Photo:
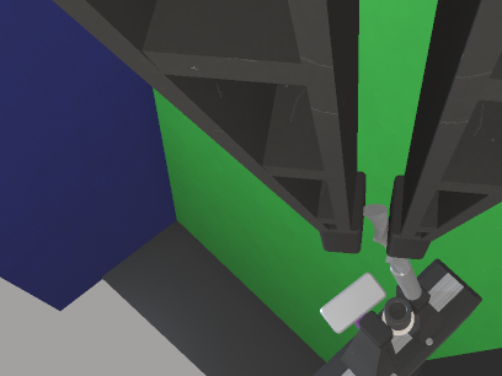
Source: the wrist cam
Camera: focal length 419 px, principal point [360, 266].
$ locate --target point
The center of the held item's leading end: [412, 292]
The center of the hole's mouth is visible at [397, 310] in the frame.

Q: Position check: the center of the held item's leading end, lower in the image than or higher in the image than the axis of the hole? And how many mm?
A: Higher, 0.7 mm
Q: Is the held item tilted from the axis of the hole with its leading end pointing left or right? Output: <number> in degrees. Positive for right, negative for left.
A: 8.6
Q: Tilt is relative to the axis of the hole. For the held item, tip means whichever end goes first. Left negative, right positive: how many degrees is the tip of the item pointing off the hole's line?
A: 8.6°
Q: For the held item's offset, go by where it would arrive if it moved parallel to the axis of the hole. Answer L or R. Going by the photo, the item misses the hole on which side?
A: R
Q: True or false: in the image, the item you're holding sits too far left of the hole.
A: False
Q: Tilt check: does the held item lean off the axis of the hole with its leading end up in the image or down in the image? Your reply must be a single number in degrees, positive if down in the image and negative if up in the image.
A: 1.6
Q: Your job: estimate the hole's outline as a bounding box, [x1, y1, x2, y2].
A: [389, 301, 406, 318]
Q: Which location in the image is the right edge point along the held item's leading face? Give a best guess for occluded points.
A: [419, 291]
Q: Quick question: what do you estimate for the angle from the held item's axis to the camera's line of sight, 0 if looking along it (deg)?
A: 17.0°
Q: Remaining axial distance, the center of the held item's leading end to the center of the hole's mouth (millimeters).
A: Can't tell exactly when looking along the axis: roughly 15 to 34 mm. A look from the side would help.
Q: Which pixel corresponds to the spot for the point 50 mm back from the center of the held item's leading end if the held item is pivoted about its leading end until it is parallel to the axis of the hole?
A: [417, 246]
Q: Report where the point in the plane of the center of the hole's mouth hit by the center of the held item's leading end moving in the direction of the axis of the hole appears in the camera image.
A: [411, 308]
